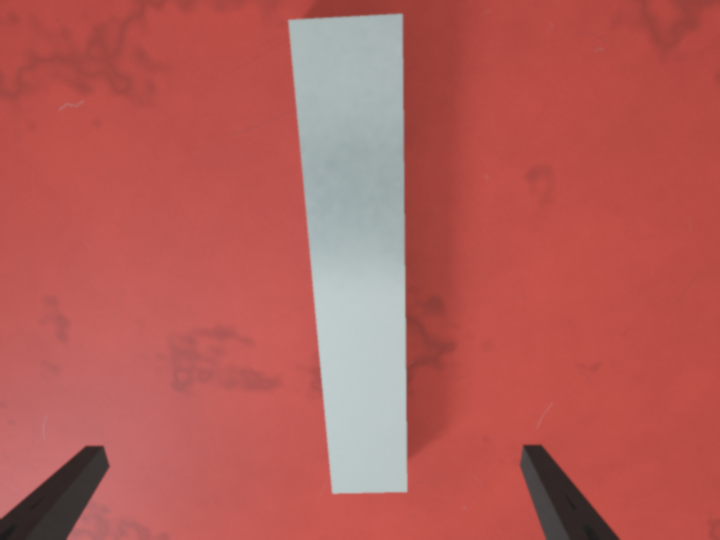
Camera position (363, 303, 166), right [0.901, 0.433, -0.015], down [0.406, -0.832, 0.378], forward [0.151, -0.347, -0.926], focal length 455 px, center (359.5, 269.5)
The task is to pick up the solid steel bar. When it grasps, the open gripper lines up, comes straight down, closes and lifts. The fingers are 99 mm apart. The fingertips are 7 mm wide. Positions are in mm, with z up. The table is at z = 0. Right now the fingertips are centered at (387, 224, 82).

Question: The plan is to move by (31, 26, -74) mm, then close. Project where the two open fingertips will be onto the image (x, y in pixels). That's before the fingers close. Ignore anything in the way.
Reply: (305, 290) and (566, 287)

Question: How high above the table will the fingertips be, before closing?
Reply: 8 mm

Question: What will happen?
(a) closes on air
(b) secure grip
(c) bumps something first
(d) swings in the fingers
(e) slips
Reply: b

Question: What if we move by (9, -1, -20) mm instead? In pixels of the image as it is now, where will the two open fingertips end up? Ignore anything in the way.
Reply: (173, 414) and (522, 413)

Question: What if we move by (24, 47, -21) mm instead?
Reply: (285, 298) and (678, 295)

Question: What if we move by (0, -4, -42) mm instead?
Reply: (171, 368) and (473, 366)
